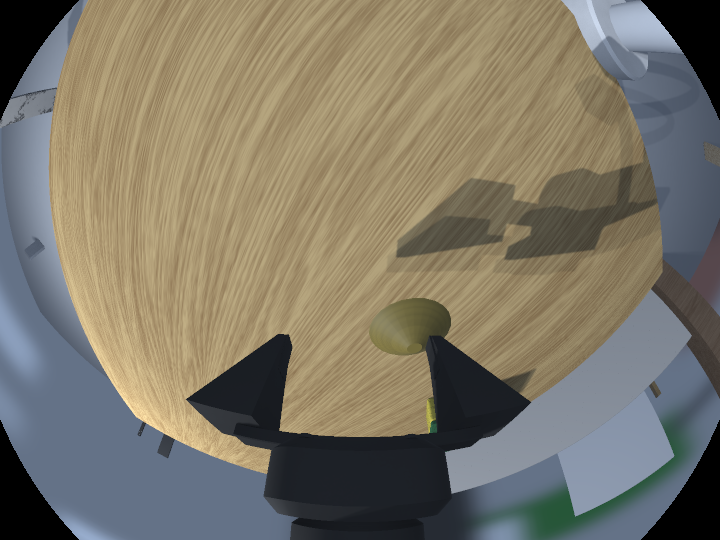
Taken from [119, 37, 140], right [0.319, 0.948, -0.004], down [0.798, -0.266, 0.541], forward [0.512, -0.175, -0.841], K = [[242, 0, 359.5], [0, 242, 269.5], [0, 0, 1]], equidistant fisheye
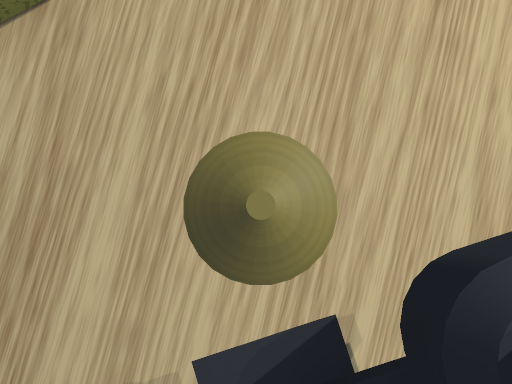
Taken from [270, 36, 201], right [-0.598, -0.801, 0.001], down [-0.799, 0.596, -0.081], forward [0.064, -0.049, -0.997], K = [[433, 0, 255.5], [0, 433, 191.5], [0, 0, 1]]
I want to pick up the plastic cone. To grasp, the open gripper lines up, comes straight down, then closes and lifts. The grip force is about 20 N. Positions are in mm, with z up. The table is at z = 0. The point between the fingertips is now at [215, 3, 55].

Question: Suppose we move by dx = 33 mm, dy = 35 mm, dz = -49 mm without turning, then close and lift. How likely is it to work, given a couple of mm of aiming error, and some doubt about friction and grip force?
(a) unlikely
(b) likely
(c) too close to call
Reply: a
